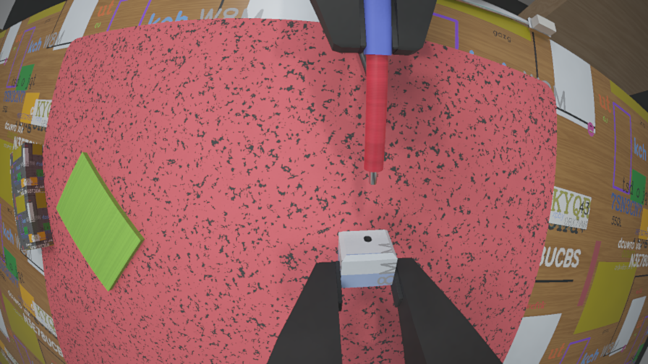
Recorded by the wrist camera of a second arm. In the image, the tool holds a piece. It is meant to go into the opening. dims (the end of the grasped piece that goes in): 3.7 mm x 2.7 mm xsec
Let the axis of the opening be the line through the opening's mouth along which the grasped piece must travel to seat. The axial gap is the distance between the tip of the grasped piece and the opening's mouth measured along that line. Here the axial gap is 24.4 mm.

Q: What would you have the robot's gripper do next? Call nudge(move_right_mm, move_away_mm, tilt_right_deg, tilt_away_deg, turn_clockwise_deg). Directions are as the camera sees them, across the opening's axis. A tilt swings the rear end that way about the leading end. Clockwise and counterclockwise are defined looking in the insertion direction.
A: nudge(0.0, 0.0, 0, 0, 0)

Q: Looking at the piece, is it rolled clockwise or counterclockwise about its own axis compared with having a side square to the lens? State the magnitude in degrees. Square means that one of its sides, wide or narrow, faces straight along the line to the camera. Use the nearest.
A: Can't tell exactly from this view: probably between 12 deg clockwise and 28 deg counterclockwise. A closer look or another angle would help.

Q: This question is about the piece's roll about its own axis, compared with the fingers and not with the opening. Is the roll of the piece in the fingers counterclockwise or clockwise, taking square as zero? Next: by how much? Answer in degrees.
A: Unclear from this view: probably between 25 deg clockwise and 16 deg counterclockwise. I'd look again from closer, or from another side.
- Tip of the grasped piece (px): x=372, y=182
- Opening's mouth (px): x=367, y=238
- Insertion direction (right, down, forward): [0.02, 0.91, 0.41]
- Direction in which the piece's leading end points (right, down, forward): [0.02, 0.91, 0.41]
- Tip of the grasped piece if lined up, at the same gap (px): x=372, y=182
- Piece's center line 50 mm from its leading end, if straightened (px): x=377, y=31
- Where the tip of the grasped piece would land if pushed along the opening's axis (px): x=367, y=238
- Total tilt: 0 deg
